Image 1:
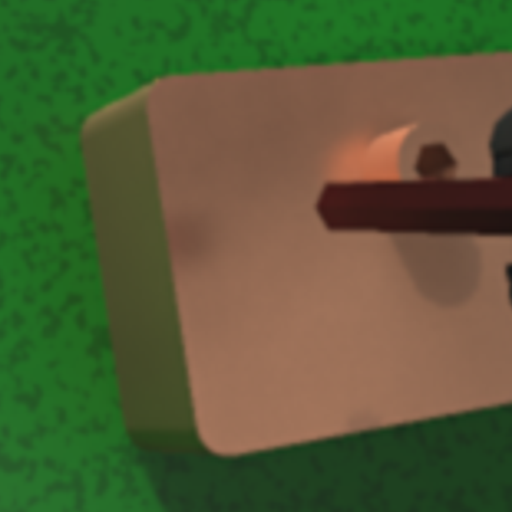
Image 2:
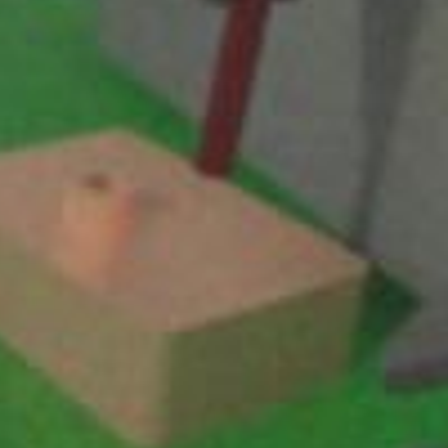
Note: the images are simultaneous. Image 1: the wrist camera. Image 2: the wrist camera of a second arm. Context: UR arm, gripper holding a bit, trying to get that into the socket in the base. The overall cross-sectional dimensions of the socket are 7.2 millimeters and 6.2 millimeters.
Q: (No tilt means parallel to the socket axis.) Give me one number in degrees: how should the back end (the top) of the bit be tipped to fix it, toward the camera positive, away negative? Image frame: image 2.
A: +4°

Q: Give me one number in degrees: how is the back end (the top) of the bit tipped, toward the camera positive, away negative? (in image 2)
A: -4°

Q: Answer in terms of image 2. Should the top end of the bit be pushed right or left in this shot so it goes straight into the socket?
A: Left.

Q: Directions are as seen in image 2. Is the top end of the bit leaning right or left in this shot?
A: Right.

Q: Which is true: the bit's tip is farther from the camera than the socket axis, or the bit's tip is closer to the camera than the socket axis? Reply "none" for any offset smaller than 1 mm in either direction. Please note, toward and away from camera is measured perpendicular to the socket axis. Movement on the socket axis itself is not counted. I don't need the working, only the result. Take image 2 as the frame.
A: Closer

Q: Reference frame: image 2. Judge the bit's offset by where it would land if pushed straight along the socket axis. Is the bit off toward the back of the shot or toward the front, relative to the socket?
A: Toward the front

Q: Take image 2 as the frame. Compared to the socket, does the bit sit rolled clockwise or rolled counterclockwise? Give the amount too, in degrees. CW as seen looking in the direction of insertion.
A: Clockwise, 3 degrees

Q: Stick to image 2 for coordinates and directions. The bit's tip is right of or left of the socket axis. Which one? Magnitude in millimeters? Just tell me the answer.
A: Right, 18.1 mm

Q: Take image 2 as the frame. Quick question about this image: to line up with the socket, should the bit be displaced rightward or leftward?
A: It should be displaced leftward.
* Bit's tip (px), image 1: (336, 205)
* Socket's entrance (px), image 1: (436, 166)
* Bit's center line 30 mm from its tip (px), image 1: (506, 206)
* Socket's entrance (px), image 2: (102, 182)
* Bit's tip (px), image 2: (211, 173)
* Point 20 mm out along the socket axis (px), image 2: (108, 73)
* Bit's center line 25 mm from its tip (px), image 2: (245, 24)
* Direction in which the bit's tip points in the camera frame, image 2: [-0.14, 0.86, 0.49]
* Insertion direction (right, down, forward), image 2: [0.00, 0.84, 0.54]
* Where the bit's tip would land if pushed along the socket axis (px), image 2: (206, 226)
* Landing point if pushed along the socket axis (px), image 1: (294, 216)
